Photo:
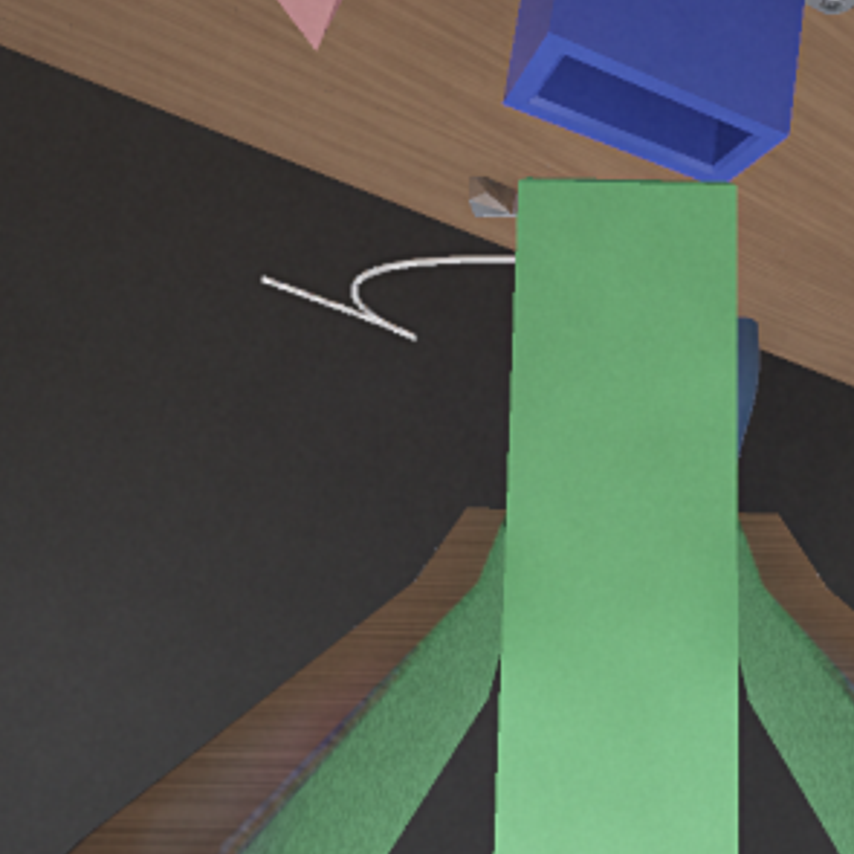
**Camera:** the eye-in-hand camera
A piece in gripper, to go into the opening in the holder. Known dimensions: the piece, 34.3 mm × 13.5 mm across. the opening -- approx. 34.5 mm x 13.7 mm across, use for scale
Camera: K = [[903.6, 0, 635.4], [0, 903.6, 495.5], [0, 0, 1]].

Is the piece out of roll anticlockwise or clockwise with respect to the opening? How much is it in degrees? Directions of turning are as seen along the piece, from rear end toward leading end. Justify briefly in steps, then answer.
Across its leading end, its midline runs from (530, 193) to (724, 198)
Matched to the opening, that would run from (536, 173) to (711, 216)
So it's rolled about 25° anticlockwise
Answer: 25° anticlockwise
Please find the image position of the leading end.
(627, 196)
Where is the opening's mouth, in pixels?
(644, 119)
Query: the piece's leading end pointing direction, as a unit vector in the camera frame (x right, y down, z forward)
[0.01, -0.99, 0.15]
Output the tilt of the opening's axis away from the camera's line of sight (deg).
58
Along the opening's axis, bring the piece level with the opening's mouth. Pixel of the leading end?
(639, 116)
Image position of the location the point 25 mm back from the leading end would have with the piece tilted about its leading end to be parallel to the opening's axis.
(606, 340)
